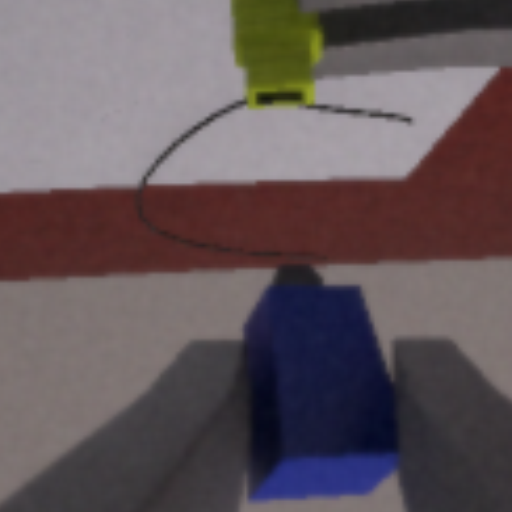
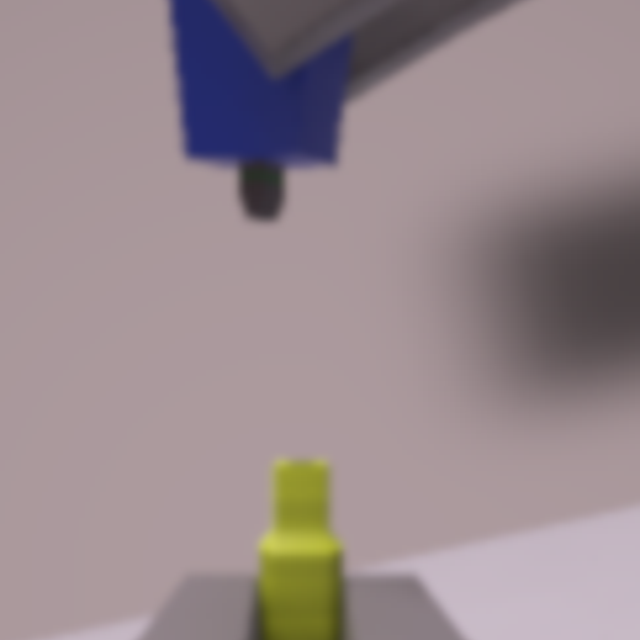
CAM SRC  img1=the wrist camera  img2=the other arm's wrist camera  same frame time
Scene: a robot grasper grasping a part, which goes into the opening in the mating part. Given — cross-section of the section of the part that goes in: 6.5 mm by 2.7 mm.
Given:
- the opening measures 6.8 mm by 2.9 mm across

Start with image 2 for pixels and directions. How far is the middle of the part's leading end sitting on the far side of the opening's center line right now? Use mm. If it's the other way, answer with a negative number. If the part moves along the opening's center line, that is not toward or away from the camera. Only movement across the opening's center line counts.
0
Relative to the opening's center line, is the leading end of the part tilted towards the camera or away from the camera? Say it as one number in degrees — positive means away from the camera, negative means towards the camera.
5.0
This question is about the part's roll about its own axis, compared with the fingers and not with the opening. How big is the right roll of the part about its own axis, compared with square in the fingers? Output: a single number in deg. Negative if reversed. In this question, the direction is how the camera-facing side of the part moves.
-19.1
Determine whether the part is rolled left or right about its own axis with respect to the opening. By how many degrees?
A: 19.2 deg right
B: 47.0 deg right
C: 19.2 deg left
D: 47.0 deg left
C
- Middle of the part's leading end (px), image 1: (293, 267)
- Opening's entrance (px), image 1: (280, 97)
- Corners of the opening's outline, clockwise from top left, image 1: (255, 92), (305, 89), (305, 101), (256, 105)
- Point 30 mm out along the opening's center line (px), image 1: (293, 294)
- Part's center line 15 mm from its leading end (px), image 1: (311, 373)
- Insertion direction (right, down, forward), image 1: [-0.08, -0.92, 0.39]
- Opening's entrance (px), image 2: (301, 461)
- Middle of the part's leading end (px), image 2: (262, 220)
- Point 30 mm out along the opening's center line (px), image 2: (301, 165)
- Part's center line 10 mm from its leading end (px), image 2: (263, 122)
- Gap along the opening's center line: 24 mm
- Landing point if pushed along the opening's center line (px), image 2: (262, 461)
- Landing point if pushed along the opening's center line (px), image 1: (283, 113)
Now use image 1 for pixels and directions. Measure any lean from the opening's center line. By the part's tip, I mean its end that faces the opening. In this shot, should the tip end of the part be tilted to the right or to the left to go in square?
It should be tilted to the right.
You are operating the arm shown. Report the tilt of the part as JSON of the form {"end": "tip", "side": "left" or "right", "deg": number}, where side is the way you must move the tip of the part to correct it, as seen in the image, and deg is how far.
{"end": "tip", "side": "right", "deg": 5.0}
